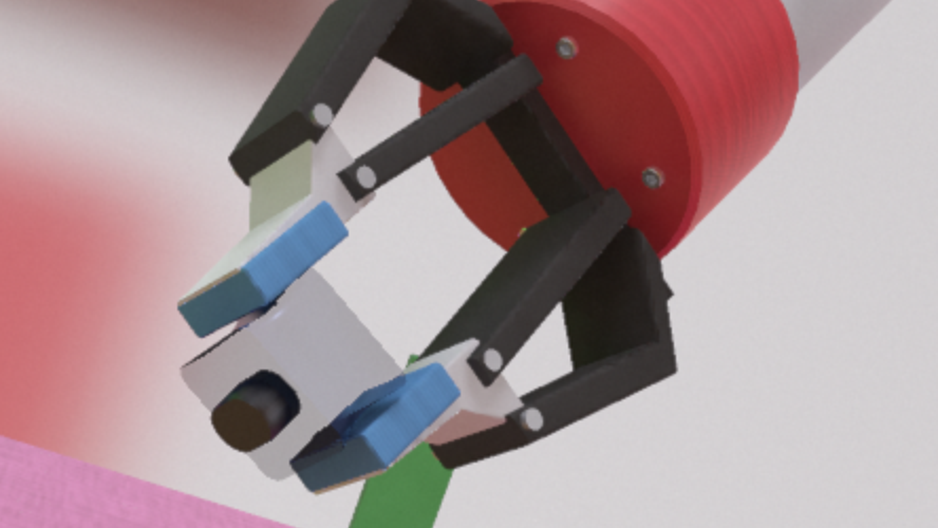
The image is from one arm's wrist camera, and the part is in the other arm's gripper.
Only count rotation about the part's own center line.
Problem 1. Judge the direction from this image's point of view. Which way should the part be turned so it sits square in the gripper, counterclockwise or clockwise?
clockwise
